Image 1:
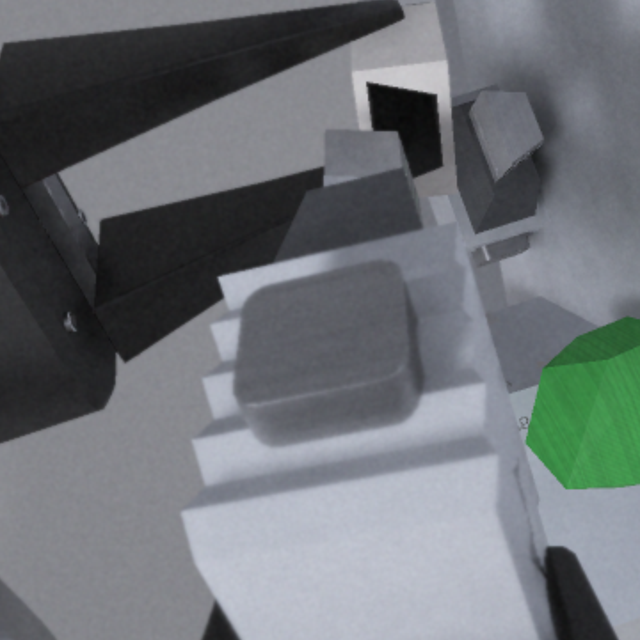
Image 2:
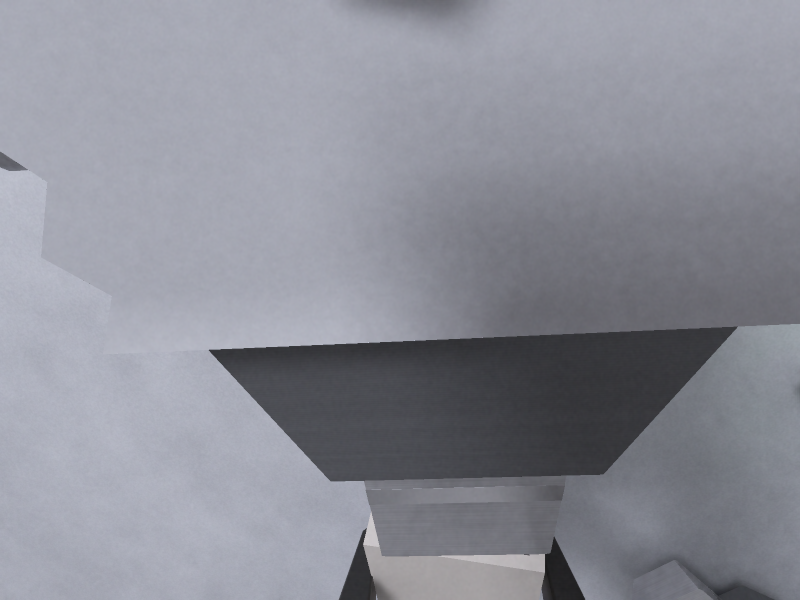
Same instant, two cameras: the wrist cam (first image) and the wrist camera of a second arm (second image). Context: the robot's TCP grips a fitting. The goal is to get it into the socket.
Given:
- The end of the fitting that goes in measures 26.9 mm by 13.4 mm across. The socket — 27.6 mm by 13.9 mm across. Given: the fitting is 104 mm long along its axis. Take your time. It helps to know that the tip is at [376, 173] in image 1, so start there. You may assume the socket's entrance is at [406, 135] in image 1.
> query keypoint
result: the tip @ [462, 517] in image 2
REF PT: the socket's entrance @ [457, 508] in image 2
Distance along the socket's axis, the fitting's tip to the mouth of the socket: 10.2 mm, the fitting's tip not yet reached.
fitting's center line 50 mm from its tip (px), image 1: [387, 346]
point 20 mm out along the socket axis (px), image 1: [413, 189]
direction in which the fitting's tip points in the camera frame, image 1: [0.05, -0.54, 0.84]
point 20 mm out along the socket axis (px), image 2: [455, 449]
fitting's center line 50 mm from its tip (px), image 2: [457, 297]
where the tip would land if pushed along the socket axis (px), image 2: [462, 545]
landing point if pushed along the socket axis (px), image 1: [374, 145]
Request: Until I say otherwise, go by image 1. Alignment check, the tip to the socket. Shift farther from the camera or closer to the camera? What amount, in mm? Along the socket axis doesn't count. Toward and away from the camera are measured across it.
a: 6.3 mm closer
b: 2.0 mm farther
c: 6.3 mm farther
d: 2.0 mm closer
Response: d
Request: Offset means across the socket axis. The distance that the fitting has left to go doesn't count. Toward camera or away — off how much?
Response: 2.0 mm away from the camera.
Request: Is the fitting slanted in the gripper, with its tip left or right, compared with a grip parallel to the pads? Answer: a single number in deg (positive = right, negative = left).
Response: 0
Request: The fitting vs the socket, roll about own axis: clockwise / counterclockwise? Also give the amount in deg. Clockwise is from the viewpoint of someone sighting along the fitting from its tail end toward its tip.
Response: counterclockwise, 9°
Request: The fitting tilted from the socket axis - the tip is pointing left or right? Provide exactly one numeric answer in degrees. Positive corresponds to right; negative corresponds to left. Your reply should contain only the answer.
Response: 0
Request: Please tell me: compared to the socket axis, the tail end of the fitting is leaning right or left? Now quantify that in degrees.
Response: 0°
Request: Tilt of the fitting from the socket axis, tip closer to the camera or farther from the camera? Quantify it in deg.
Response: 0°
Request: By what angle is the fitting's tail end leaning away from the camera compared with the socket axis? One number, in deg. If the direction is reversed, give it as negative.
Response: 0
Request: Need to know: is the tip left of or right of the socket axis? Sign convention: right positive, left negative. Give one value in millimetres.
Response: -6.8
